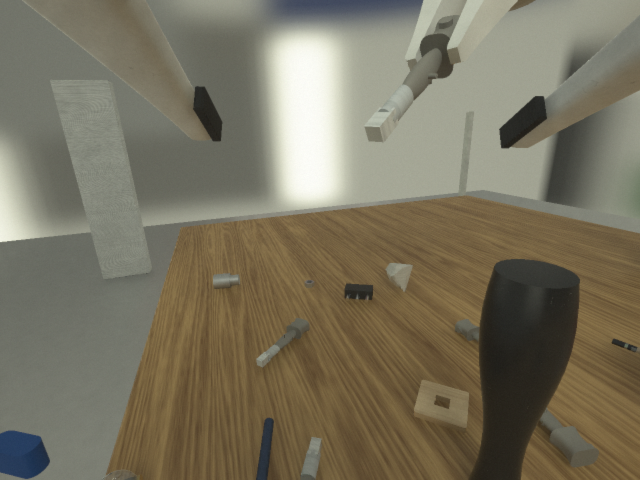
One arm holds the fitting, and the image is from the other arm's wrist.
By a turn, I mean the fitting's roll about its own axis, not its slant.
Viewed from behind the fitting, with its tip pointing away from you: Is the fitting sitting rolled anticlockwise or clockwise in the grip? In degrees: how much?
8 degrees anticlockwise
